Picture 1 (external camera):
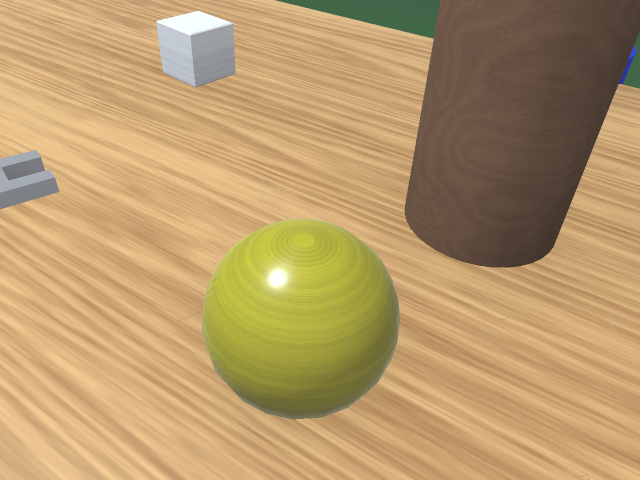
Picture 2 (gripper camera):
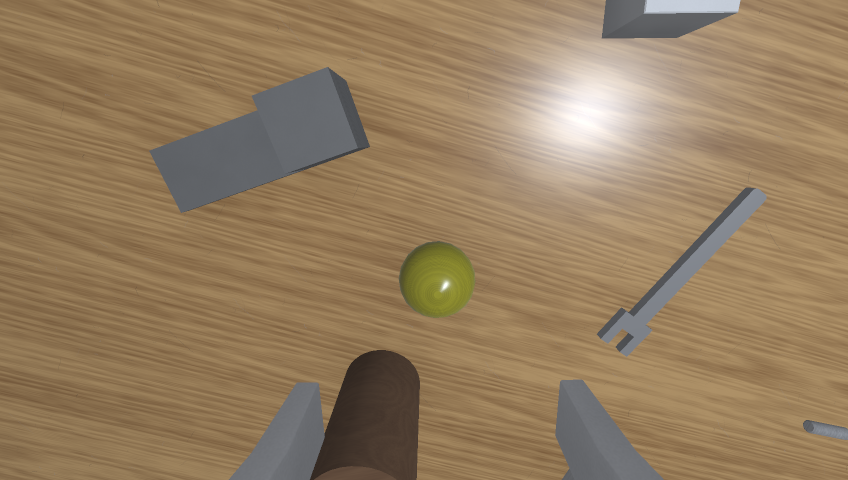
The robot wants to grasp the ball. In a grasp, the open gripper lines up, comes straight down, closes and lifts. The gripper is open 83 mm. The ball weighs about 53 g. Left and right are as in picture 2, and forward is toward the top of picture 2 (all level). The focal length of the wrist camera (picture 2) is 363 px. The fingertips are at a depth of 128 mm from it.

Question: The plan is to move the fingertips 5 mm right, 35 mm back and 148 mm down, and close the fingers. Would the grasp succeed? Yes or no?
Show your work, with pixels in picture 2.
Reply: Open fingertips: [386, 312] and [494, 311]
Their height above the table: 21 mm
Way in: clear.
The fingers overlap it by 28 mm from their tips.
They meet a corner or a slope.
That's too steep for friction to hold.
Answer: No

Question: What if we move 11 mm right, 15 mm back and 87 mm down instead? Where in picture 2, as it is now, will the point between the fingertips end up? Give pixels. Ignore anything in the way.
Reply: [453, 327]

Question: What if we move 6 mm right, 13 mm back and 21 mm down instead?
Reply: [451, 400]
